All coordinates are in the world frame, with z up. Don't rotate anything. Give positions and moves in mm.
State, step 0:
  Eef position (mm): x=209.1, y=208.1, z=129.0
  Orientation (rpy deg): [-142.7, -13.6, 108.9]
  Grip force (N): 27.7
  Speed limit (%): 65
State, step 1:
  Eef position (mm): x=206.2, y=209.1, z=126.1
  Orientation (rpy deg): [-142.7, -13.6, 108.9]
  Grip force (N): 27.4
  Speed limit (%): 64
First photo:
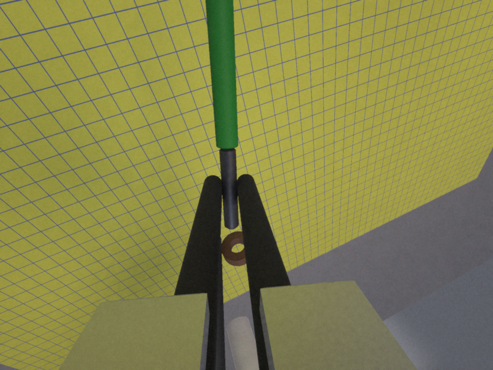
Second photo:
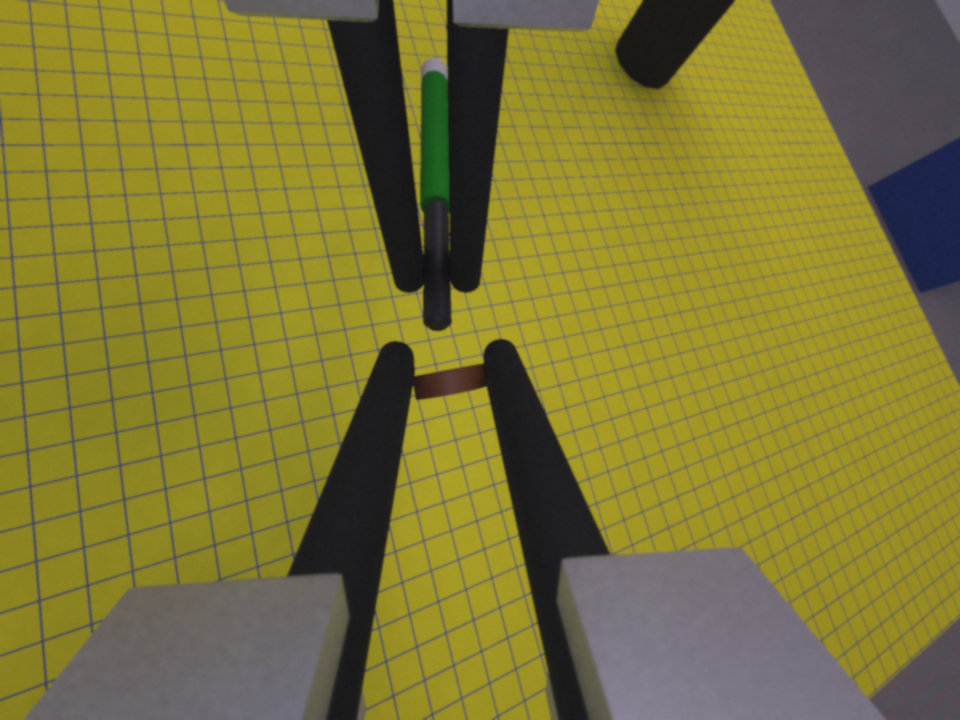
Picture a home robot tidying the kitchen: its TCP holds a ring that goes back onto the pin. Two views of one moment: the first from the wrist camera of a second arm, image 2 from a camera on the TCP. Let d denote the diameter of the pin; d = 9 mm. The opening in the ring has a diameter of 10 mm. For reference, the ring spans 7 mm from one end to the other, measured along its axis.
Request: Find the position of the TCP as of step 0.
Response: x=209.1, y=208.1, z=129.0
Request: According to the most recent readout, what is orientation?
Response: [-142.7, -13.6, 108.9]
